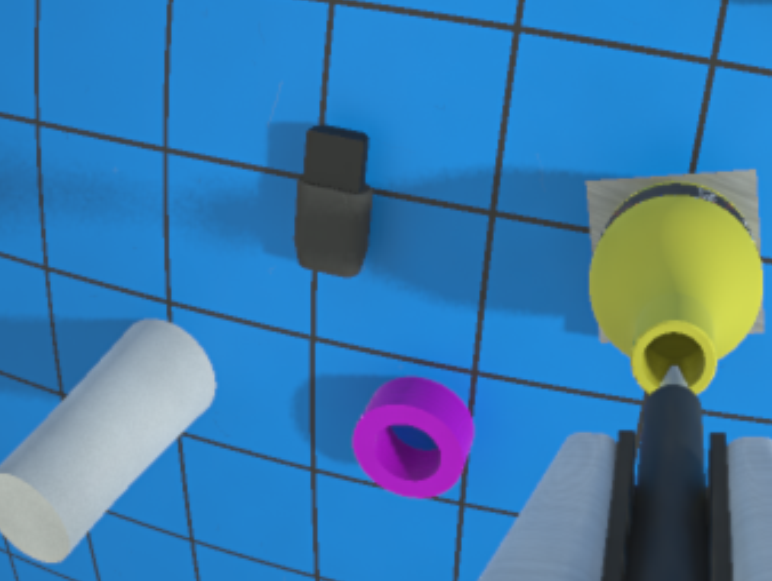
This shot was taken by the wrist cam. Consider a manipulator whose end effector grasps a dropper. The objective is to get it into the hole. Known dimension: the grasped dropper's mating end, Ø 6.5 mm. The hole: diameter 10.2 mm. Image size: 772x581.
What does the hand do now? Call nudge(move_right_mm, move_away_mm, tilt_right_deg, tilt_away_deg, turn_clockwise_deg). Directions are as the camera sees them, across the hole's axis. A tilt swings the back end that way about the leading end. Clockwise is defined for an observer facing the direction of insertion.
nudge(-0.1, 0.4, 0, 0, 0)

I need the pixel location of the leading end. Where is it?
(674, 369)

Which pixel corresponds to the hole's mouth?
(673, 362)

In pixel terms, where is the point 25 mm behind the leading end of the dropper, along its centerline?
(672, 436)

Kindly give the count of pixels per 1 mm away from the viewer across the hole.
5.8

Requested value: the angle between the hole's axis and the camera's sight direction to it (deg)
20.2

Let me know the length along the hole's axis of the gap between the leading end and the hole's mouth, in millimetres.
4.4

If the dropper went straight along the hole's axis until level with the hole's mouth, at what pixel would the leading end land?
(674, 359)

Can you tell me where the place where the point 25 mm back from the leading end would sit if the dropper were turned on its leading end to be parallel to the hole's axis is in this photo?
(672, 437)
